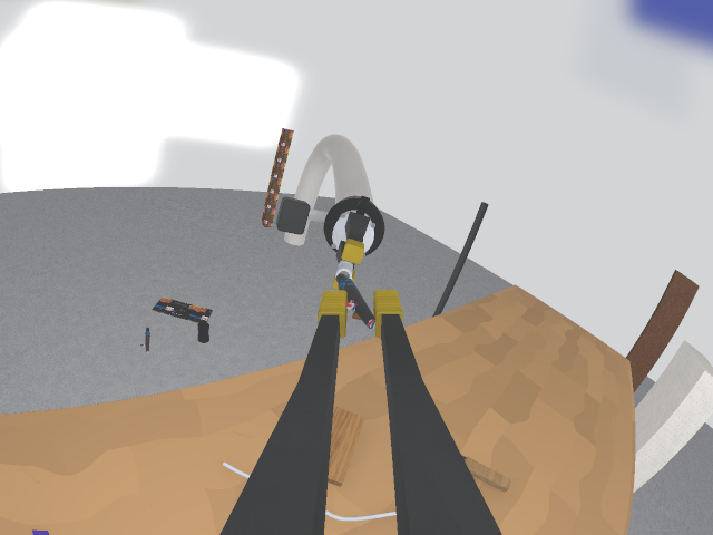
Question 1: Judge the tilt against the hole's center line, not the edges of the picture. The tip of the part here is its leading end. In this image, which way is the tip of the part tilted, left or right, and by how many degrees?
Left, 17.7 degrees

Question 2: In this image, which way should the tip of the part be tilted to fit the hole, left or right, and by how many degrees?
Right, 17.7 degrees

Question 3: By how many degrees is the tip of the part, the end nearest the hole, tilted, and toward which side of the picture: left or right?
17.7° to the left

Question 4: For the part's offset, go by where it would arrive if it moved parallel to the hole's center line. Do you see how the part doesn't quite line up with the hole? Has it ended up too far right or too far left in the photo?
It's ended up too far left.
